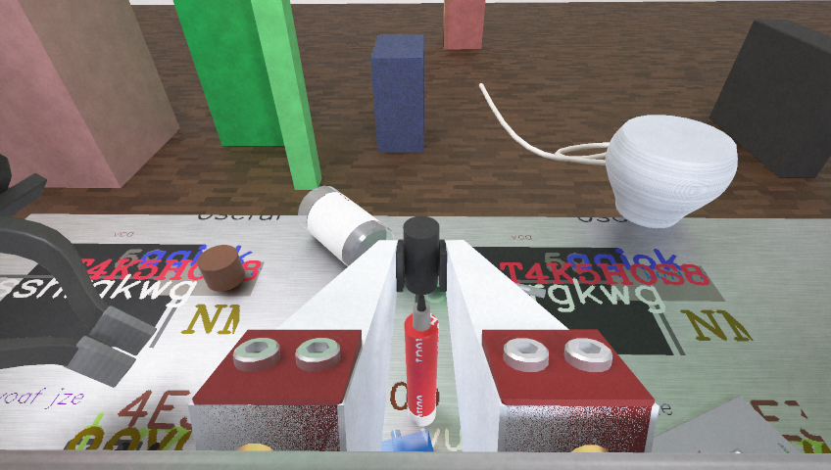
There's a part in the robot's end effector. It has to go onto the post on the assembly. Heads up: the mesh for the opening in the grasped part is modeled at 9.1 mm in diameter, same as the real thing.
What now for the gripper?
It's lined up and straight, so guide it straight on.
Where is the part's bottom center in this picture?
[421, 283]
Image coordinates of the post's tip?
[421, 296]
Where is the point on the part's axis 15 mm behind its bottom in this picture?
[421, 255]
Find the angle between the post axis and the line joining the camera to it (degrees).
42
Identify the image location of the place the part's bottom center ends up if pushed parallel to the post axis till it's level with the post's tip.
[421, 296]
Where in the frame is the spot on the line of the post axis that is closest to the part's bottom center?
[421, 283]
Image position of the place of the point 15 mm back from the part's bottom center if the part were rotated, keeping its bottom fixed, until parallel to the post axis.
[421, 255]
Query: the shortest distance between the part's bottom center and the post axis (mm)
0
